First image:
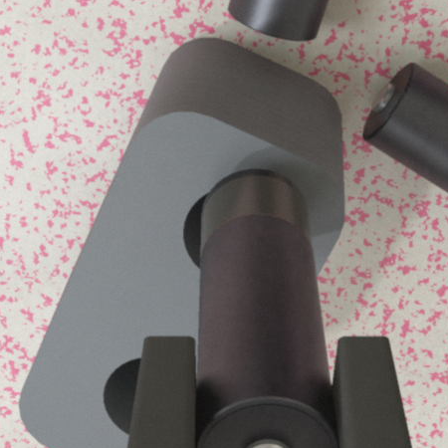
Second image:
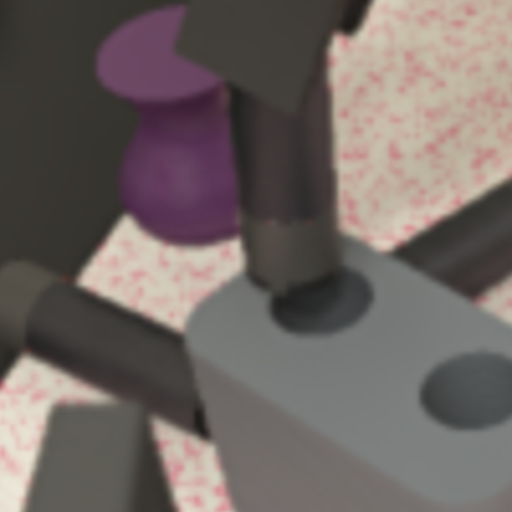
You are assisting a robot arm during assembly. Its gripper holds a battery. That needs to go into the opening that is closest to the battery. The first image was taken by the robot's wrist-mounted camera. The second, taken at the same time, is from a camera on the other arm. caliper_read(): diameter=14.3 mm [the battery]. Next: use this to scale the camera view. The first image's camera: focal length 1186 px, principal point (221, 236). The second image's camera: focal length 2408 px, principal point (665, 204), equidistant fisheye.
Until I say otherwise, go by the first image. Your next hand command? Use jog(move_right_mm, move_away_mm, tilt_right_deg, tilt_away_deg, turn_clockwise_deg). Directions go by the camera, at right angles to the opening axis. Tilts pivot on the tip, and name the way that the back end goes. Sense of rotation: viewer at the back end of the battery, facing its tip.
jog(-2.0, 5.1, -5, -3, 0)
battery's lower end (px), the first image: (254, 215)
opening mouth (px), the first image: (237, 235)
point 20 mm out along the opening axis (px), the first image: (226, 305)
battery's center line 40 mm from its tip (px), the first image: (264, 395)
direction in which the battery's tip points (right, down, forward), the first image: [0.00, -0.49, 0.87]
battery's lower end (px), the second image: (293, 265)
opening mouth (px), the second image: (321, 300)
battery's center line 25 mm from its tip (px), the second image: (281, 123)
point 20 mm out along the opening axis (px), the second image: (299, 193)
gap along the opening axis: 3 mm
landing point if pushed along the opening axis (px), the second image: (297, 283)
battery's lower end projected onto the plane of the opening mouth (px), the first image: (256, 204)

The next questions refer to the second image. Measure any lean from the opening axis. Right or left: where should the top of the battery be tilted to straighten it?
left

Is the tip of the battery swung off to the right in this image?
No.
